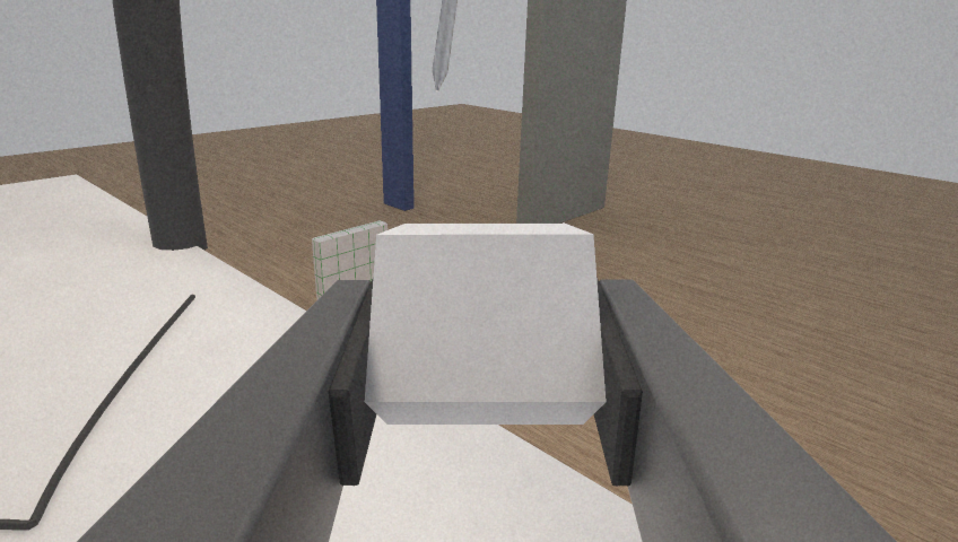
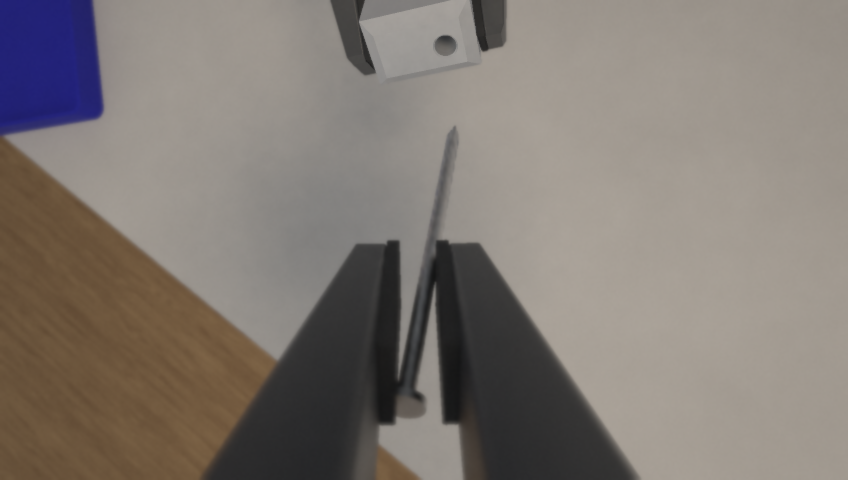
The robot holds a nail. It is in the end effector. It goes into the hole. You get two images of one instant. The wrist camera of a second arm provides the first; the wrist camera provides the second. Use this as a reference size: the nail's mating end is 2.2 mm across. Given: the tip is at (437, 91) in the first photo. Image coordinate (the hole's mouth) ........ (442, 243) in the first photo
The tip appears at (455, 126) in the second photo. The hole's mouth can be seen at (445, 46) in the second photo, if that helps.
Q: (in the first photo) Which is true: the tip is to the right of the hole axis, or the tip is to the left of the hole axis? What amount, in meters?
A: Left, 0.0012 m
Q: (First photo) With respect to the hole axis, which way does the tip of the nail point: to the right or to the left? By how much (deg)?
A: Left, 5°
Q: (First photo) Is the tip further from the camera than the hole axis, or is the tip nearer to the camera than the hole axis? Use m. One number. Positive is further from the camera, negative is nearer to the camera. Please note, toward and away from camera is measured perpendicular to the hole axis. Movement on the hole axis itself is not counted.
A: +0.0030
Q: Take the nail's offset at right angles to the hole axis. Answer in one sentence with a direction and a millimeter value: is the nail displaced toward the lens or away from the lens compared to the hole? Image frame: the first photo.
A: It is displaced 3.0 mm away from the lens.
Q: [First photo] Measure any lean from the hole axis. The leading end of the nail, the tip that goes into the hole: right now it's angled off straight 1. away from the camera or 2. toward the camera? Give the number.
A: 1
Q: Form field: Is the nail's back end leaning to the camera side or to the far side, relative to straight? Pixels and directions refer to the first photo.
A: The back end leans 2° to the camera side.
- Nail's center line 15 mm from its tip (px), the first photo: (449, 2)
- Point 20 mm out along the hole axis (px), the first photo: (446, 99)
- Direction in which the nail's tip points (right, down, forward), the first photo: [-0.09, 0.94, -0.34]
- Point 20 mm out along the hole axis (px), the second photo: (443, 101)
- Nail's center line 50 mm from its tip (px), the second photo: (406, 388)
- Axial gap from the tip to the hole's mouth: 0.0236 m
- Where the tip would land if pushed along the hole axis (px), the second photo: (455, 58)
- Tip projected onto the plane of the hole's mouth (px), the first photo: (431, 254)
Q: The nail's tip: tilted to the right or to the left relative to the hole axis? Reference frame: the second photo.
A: Right
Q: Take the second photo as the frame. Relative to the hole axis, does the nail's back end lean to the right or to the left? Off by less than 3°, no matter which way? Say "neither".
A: Left
